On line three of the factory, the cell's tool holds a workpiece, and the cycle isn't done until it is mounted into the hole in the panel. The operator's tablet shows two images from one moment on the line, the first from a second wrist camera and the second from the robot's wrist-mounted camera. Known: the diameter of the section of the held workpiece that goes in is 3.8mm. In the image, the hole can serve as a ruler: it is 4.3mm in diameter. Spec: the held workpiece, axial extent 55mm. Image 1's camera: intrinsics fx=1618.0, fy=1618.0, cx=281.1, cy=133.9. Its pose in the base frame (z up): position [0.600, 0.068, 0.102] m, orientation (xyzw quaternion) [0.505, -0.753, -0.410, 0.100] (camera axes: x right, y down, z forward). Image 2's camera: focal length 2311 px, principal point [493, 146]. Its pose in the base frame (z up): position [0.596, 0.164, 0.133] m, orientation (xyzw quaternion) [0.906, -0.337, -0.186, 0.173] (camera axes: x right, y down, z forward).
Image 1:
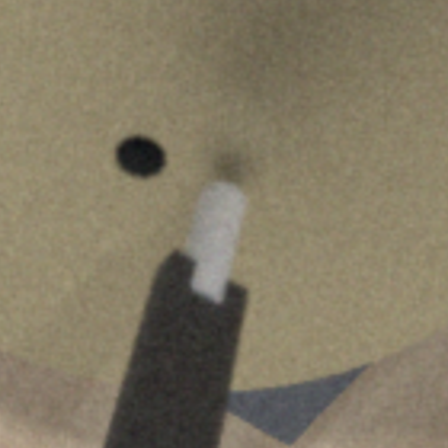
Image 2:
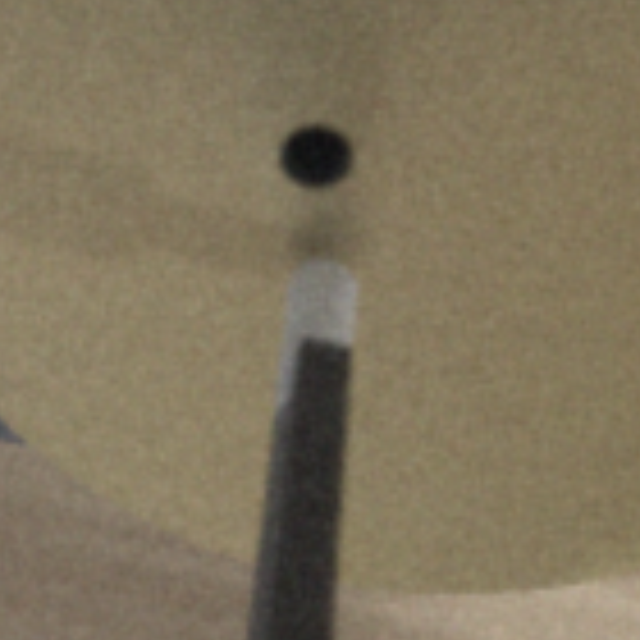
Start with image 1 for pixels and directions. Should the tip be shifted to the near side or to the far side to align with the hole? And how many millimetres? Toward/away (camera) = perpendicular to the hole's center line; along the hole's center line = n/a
0 mm
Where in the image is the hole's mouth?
[140, 157]
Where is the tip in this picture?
[222, 199]
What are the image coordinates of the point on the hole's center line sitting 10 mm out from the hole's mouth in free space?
[116, 232]
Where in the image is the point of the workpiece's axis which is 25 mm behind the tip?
[165, 431]
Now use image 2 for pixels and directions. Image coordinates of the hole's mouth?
[316, 157]
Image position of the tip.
[322, 286]
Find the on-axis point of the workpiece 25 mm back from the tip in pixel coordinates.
[292, 586]
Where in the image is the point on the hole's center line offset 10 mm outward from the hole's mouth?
[314, 257]
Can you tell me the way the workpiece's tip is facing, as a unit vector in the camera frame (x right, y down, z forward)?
[-0.01, -0.52, 0.85]
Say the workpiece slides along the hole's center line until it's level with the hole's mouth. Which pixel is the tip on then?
[323, 264]
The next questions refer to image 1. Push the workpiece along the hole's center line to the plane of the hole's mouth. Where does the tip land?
[226, 183]
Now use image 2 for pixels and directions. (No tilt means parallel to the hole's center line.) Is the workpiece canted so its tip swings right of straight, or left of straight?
Right
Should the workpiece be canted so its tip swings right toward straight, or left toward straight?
Left
